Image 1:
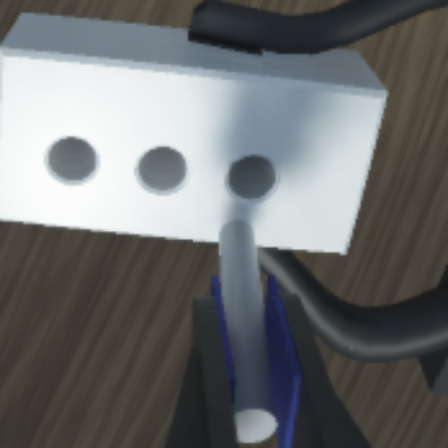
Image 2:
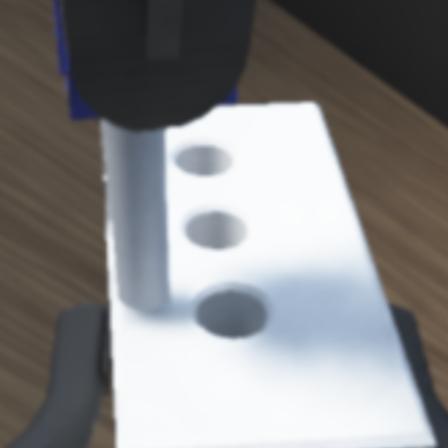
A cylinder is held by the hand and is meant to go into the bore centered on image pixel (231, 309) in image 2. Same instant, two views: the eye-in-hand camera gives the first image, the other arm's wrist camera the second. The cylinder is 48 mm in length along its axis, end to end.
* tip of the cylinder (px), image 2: (144, 291)
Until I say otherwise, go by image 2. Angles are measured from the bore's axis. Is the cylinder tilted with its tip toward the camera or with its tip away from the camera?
It's tilted 2.0° with its tip toward the camera.
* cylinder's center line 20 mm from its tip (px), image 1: (242, 301)
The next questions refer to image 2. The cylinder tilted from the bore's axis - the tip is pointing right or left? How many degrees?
1.5° right
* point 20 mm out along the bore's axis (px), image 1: (265, 237)
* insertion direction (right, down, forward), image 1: [0.02, -0.41, 0.91]
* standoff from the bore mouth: 2 mm
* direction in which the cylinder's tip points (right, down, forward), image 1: [0.06, -0.42, 0.90]
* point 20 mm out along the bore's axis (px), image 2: (239, 175)
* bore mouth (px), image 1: (252, 179)
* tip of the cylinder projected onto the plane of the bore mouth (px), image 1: (235, 228)
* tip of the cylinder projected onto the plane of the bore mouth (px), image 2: (144, 306)
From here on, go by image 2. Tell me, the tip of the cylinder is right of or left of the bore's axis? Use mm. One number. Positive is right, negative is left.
-11
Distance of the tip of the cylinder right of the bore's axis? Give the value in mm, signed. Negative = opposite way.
-11
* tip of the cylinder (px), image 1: (236, 235)
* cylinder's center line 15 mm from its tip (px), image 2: (137, 188)
